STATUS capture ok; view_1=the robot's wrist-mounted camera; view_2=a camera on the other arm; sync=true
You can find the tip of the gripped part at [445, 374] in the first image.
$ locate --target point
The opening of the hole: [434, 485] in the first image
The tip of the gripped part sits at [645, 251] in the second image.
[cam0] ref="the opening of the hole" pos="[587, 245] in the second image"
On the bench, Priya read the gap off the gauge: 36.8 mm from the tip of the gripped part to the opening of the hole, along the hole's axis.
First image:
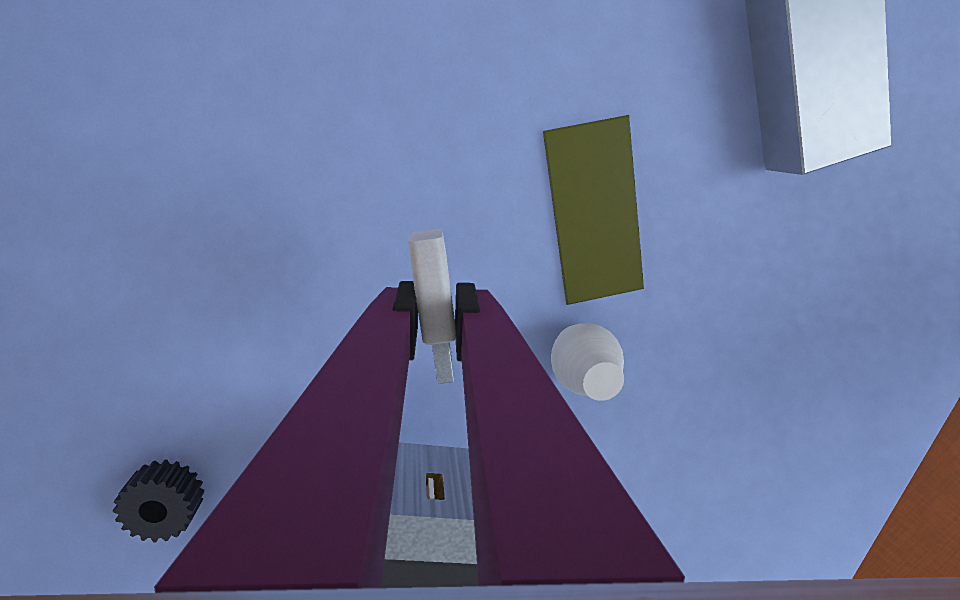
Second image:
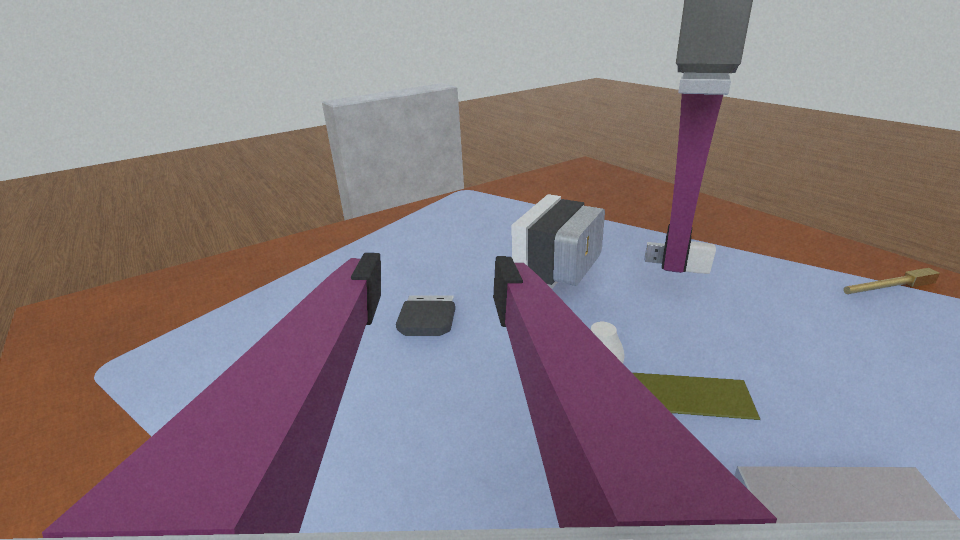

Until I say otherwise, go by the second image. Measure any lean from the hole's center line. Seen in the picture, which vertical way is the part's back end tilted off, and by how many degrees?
Up, 4°
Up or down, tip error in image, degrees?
Down 4°
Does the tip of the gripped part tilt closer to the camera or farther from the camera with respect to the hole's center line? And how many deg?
closer, 16°
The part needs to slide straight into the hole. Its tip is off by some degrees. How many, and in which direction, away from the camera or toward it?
16 degrees, toward the camera.
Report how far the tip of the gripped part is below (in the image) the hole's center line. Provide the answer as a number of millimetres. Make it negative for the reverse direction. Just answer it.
-3.0
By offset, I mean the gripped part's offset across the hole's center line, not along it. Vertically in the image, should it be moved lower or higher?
Lower
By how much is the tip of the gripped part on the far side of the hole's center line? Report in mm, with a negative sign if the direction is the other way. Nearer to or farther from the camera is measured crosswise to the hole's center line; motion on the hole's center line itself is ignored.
1.6
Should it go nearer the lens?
Yes
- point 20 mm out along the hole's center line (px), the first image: [445, 426]
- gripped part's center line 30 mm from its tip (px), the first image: [430, 267]
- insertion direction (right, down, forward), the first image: [-0.18, 0.94, 0.28]
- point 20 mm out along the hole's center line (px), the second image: [617, 251]
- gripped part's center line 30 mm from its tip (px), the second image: [696, 257]
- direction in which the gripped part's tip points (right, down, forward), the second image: [-0.97, -0.12, 0.19]
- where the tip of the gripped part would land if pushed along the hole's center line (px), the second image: [588, 241]
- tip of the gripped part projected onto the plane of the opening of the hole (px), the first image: [425, 489]
